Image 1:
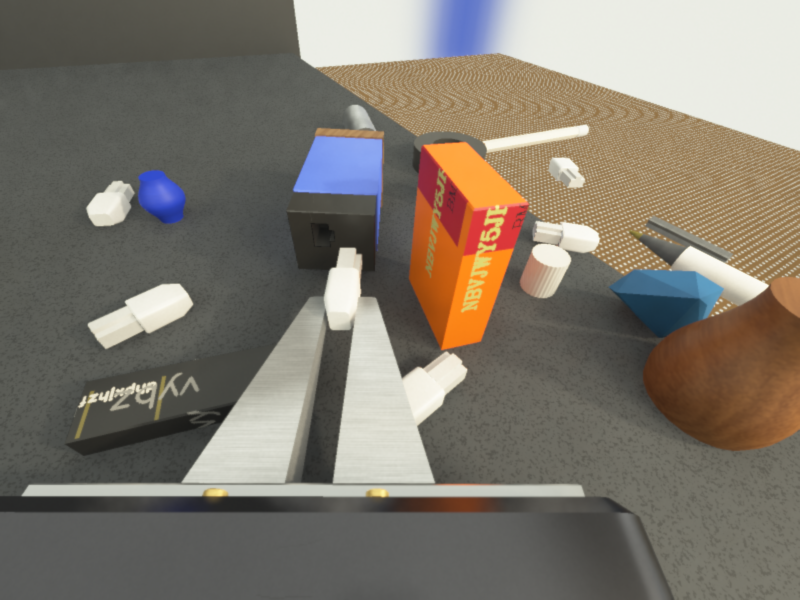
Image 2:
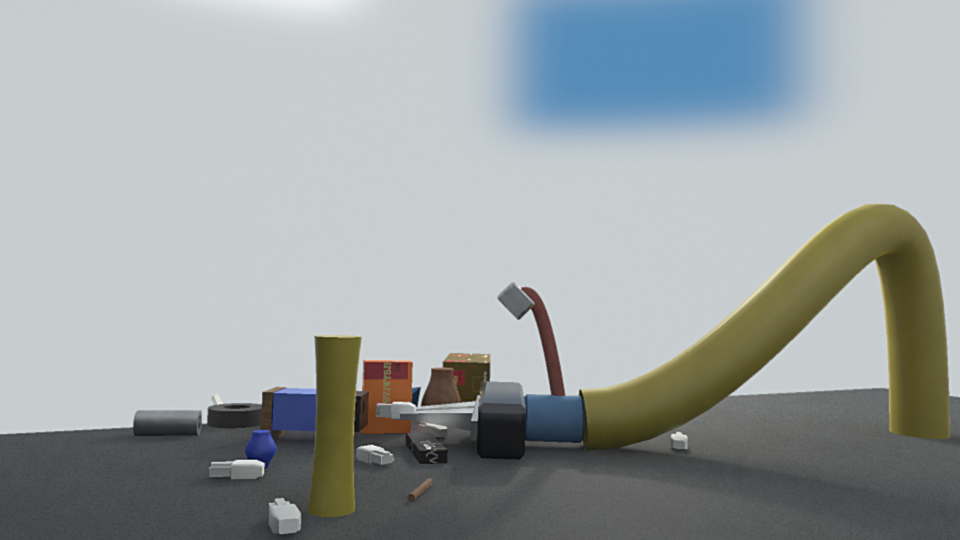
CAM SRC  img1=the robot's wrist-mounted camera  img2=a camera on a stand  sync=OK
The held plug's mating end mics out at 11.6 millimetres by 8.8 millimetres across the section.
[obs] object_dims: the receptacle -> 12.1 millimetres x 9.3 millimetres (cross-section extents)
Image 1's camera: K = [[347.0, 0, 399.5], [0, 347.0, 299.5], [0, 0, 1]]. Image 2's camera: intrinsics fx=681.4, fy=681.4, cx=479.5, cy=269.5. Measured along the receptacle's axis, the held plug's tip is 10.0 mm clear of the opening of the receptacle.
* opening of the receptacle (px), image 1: (321,235)
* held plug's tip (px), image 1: (349,258)
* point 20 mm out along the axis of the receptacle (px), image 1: (313,264)
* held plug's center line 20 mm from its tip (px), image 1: (344,289)
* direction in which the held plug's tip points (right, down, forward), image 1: [0.00, -0.72, 0.70]
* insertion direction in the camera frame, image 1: [0.00, -0.72, 0.70]
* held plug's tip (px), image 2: (376,410)
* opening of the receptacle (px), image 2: (363,407)
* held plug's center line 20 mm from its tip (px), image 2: (397,410)
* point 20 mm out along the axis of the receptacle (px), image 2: (384,407)
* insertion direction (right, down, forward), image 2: [-1.00, -0.03, 0.04]
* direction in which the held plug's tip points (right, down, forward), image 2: [-1.00, -0.03, 0.04]
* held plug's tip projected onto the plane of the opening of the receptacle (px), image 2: (366,409)
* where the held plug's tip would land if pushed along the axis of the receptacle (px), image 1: (351,244)

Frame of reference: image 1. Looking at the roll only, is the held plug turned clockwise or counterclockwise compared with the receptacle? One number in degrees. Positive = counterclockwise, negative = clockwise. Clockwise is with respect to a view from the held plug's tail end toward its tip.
2.0

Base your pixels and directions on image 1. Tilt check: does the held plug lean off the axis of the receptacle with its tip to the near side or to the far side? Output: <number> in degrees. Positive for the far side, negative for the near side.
0.0

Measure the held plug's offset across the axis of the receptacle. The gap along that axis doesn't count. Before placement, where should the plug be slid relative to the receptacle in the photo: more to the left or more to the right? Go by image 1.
It should be slid more to the left.

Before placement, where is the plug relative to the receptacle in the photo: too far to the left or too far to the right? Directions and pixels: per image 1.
It's too far to the right.

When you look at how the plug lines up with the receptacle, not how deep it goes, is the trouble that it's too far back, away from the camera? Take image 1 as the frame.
Yes

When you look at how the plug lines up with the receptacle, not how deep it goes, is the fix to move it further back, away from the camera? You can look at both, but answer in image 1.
No
